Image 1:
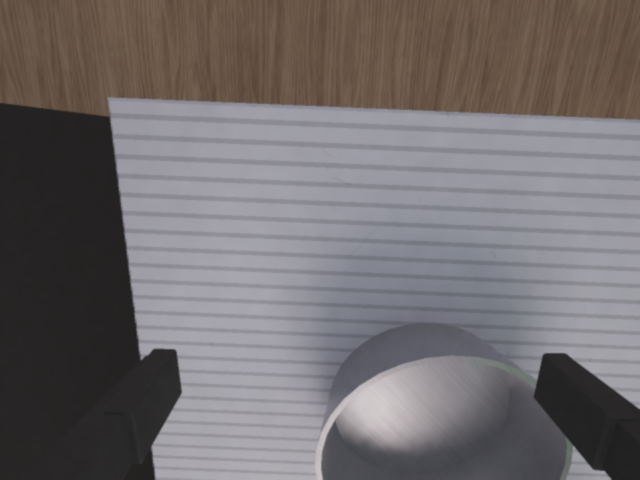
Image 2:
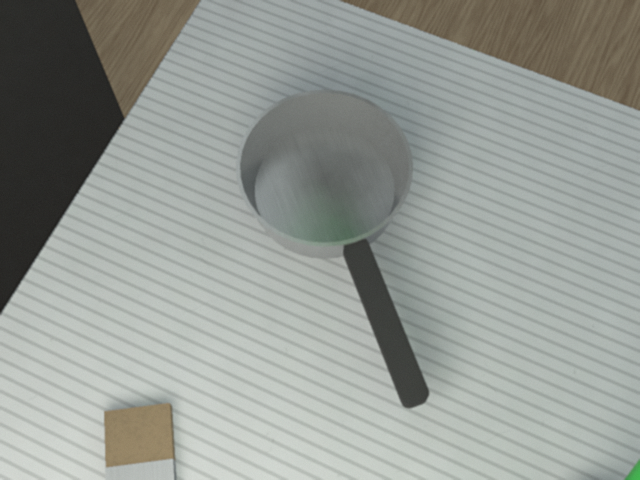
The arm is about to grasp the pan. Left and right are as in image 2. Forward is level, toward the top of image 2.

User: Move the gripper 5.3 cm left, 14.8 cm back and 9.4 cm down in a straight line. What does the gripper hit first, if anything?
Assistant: Nothing
